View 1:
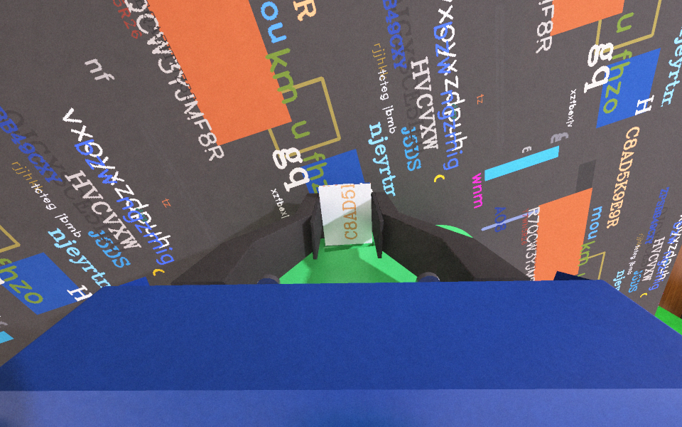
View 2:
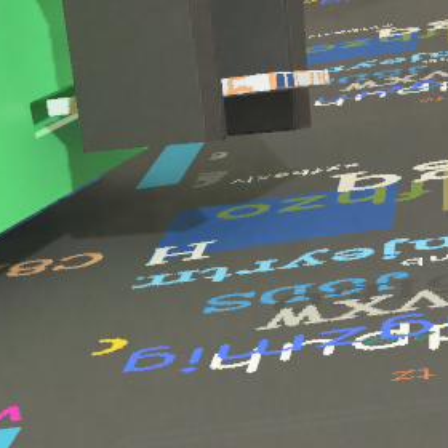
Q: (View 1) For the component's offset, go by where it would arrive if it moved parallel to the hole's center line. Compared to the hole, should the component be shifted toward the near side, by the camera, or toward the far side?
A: Toward the near side, 1 mm.

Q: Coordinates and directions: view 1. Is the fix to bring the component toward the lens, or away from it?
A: Toward the lens, 1 mm.

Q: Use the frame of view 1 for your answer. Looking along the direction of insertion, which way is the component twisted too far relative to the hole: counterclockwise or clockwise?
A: clockwise
